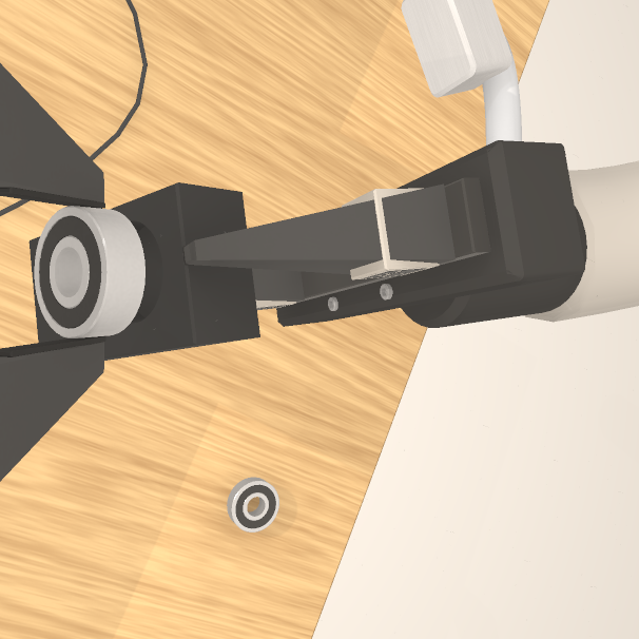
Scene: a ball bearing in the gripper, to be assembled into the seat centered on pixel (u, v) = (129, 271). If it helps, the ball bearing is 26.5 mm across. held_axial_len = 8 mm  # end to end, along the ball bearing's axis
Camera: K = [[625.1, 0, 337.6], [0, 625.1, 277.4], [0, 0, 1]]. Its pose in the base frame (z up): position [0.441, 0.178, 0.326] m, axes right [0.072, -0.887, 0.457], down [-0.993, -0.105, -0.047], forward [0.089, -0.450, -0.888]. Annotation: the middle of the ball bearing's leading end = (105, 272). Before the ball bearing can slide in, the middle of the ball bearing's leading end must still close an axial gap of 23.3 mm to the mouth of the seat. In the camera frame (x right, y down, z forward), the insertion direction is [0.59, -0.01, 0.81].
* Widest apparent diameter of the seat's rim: 103 px
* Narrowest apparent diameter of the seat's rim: 63 px
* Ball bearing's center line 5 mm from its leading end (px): (84, 272)
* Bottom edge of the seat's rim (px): (129, 323)
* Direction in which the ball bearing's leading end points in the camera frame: [0.59, 0.00, 0.81]
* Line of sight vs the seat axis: 54°
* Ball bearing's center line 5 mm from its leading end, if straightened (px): (84, 272)
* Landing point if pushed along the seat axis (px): (192, 272)

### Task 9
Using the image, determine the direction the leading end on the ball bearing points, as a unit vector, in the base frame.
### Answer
[0.11, -0.89, -0.45]

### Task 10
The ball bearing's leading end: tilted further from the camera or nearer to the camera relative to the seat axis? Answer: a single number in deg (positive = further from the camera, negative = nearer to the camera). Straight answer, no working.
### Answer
0

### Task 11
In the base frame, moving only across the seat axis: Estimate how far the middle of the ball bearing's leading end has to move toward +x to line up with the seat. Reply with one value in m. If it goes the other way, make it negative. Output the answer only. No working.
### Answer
0.0001

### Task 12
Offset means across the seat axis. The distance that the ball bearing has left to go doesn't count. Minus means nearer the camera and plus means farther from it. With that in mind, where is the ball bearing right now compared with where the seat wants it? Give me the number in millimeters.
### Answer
-24.6 mm

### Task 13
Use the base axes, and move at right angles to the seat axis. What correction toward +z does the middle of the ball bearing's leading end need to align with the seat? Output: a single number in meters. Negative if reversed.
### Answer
-0.0219

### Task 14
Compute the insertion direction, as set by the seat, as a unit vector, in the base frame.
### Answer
[0.12, -0.88, -0.45]
